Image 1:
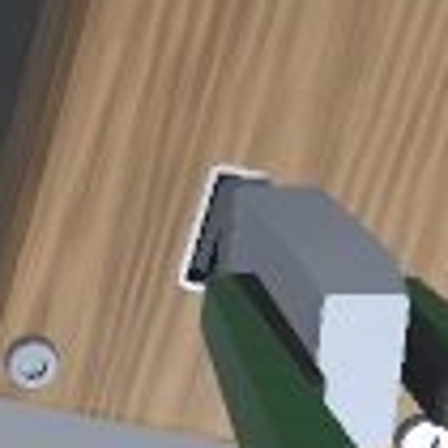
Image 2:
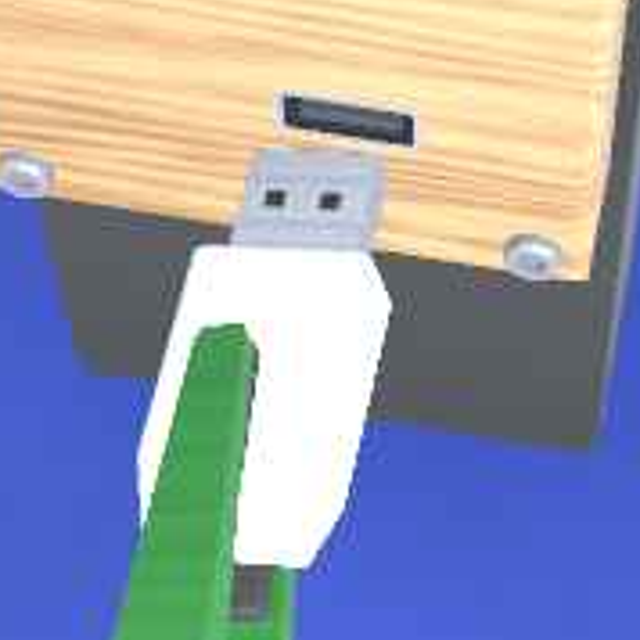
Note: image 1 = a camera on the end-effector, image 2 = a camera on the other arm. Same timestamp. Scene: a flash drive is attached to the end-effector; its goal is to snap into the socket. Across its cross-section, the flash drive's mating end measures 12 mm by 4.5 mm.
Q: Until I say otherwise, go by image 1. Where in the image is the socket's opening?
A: (222, 231)

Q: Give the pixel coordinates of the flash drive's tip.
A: (240, 234)

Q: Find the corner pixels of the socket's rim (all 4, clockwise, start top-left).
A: (217, 170), (262, 180), (227, 289), (184, 281)

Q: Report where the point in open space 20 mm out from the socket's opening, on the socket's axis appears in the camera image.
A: (279, 293)

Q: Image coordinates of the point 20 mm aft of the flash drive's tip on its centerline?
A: (293, 296)

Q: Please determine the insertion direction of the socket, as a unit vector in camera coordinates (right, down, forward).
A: [-0.02, -0.31, 0.95]

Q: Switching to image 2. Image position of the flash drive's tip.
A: (322, 163)

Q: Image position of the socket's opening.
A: (347, 120)

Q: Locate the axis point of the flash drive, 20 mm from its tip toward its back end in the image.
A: (274, 348)

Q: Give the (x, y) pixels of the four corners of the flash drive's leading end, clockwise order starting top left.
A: (254, 146), (378, 150), (389, 180), (267, 175)

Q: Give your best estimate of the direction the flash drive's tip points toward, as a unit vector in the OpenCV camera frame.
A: [0.18, -0.90, 0.40]

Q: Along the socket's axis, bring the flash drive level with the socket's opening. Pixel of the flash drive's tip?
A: (334, 118)

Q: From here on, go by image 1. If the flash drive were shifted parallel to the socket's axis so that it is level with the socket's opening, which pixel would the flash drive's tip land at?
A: (226, 219)

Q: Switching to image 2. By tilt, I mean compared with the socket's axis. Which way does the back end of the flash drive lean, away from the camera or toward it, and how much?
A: Away from the camera, 2 degrees.

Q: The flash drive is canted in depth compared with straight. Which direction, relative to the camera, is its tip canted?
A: Toward the camera

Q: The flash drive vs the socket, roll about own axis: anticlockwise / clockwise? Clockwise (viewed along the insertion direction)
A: anticlockwise

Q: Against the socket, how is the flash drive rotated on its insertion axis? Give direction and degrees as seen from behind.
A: Anticlockwise 12°

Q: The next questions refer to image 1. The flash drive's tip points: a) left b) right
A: b

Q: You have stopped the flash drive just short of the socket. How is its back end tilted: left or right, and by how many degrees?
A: Left, 2°
